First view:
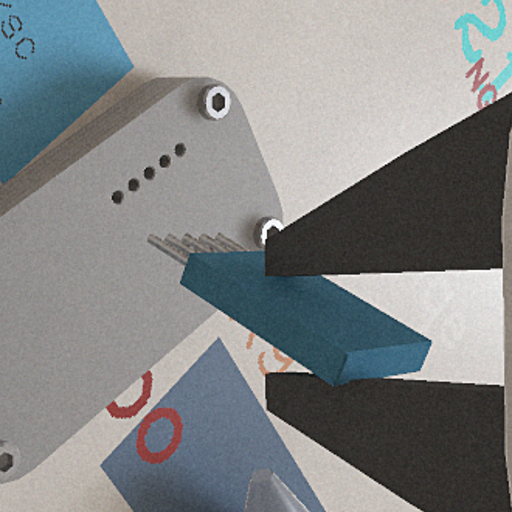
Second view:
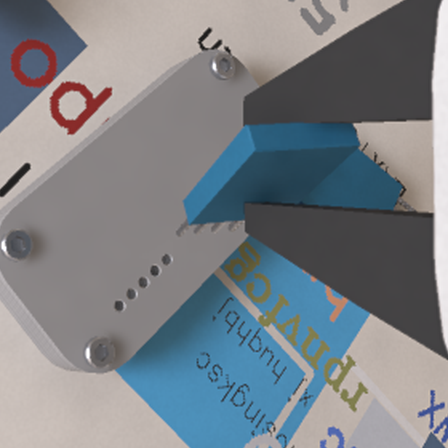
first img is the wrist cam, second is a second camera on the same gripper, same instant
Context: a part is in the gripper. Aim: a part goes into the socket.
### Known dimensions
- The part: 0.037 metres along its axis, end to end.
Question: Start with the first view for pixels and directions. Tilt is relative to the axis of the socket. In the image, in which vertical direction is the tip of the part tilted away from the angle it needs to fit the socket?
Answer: Up
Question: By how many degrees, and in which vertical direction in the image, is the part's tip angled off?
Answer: 17° up
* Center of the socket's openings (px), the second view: (144, 282)
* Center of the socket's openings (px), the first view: (149, 173)
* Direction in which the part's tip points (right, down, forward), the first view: [-0.63, -0.44, 0.64]
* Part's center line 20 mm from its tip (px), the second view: (258, 182)
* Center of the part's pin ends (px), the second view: (214, 229)
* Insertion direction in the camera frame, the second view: [-0.46, 0.19, 0.87]
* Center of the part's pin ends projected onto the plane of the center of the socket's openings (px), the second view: (166, 237)
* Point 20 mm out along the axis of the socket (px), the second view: (197, 277)
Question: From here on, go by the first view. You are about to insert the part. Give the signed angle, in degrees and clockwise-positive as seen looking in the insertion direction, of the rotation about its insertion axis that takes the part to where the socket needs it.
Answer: -35°
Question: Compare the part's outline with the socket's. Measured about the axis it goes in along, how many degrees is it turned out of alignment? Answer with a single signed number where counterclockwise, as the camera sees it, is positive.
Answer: -35 degrees
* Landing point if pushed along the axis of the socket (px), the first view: (113, 224)
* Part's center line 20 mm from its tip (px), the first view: (286, 301)
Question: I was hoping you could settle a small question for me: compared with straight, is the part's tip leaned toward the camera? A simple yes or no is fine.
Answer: Yes
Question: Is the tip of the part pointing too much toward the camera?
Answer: Yes
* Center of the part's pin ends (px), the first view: (185, 237)
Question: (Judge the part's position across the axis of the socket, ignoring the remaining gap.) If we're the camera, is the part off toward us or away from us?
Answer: toward us
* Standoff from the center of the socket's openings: 17.7 mm
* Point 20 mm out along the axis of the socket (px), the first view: (233, 182)
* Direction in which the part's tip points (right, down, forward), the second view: [-0.29, 0.48, 0.83]
